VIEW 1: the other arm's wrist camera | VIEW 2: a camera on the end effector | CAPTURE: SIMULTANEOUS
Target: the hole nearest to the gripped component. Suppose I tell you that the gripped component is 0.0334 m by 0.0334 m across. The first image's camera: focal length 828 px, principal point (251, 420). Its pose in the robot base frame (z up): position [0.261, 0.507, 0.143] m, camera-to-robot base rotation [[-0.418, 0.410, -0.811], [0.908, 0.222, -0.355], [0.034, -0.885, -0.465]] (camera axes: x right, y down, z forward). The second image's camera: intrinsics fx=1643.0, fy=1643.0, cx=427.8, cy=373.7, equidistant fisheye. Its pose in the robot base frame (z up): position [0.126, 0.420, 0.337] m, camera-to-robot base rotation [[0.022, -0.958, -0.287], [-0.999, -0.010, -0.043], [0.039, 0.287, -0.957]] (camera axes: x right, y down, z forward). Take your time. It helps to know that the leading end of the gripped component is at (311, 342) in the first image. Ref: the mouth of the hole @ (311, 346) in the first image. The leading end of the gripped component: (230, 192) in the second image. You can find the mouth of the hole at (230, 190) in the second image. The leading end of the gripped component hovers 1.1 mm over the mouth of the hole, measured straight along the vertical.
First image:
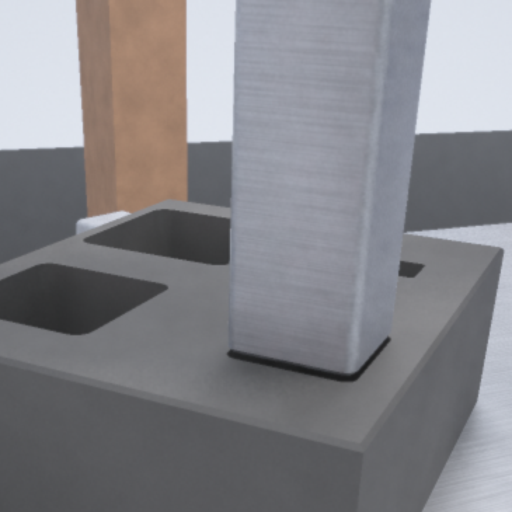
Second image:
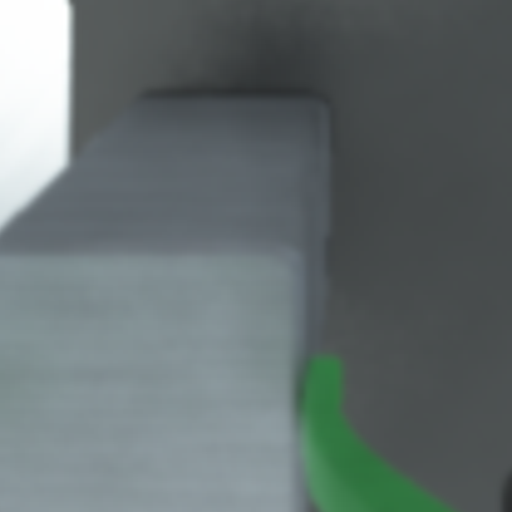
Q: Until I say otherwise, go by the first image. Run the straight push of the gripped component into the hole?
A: Yes. It's lined up and straight, so guide it straight in.

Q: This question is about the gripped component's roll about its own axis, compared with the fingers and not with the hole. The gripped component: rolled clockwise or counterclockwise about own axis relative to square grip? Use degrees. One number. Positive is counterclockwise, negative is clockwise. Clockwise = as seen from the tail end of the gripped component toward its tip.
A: 0
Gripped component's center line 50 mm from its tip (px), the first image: (326, 136)
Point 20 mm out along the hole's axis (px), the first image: (316, 269)
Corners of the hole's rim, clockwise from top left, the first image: (221, 356), (276, 313), (394, 336), (353, 384)
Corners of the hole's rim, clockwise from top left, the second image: (130, 91), (331, 92), (329, 288), (133, 287)
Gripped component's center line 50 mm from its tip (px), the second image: (202, 256)
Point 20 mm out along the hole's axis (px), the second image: (220, 213)
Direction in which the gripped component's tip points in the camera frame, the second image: [-0.04, -0.29, 0.96]
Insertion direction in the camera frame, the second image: [-0.04, -0.29, 0.96]
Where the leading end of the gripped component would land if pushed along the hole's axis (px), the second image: (230, 190)
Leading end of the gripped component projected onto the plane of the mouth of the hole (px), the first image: (311, 346)
